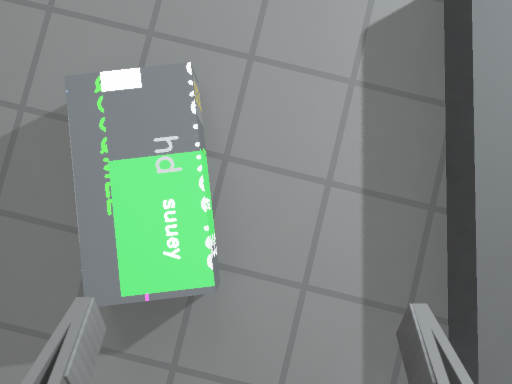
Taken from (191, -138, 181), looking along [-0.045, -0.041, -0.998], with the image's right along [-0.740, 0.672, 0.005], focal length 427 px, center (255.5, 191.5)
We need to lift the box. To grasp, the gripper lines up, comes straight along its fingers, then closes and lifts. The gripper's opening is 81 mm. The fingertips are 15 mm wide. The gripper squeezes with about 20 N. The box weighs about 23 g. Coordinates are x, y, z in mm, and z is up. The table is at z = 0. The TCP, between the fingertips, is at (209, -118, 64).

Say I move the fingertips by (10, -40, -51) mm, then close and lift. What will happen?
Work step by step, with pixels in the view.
Open fingertips: (61, 223) and (268, 227)
Their height above the table: 13 mm
Way in: clear.
The fingers overlap it by 21 mm from their tips.
Width at the pads: 51 mm
Once gripped, the pads press on it about 10° from head-on.
Weight: about 23 g
Center of mass: (146, 185)
The pads can hold that.
Answer: It's held firmly, and lifts cleanly.
